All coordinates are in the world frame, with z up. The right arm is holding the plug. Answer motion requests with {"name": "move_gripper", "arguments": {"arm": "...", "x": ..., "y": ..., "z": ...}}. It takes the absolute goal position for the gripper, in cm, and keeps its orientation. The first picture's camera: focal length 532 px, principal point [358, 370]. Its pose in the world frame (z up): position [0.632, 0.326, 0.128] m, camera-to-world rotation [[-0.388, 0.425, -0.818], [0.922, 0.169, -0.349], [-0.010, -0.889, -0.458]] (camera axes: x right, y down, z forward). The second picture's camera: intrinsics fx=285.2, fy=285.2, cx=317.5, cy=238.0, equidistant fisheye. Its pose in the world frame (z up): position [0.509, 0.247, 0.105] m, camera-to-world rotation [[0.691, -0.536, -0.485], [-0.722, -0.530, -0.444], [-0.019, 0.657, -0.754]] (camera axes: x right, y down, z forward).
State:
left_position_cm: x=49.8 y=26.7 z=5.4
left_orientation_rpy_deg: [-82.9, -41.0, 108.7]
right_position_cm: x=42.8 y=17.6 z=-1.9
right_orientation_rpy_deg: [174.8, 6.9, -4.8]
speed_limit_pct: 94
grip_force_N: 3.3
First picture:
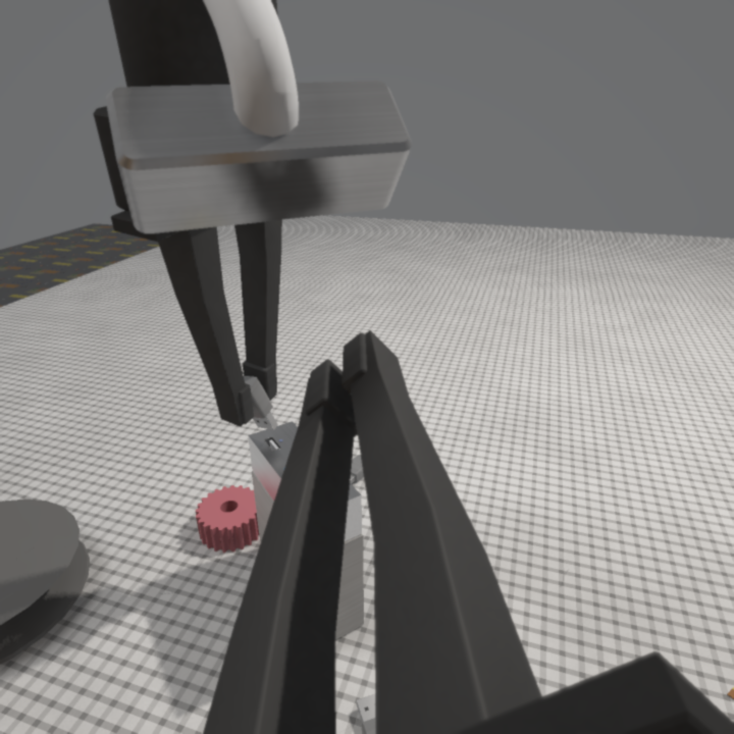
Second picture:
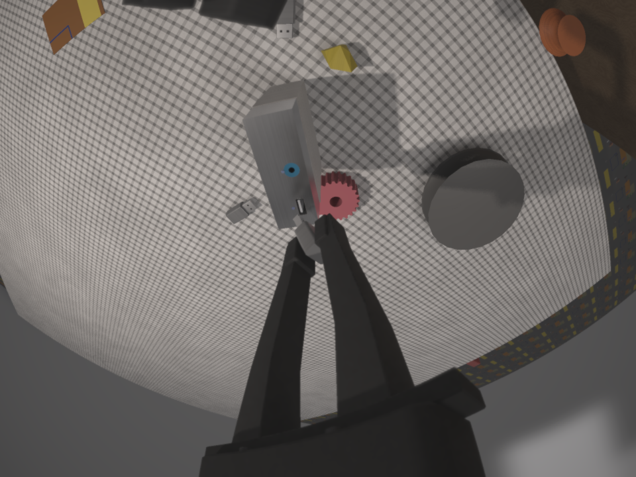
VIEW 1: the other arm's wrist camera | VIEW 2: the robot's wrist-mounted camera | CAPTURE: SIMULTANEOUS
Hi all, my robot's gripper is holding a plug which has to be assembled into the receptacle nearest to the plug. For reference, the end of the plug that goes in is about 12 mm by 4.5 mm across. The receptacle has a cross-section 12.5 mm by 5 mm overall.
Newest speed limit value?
94%

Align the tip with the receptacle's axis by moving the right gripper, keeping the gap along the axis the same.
{"name": "move_gripper", "arguments": {"arm": "right", "x": 43.1, "y": 18.0, "z": -1.9}}
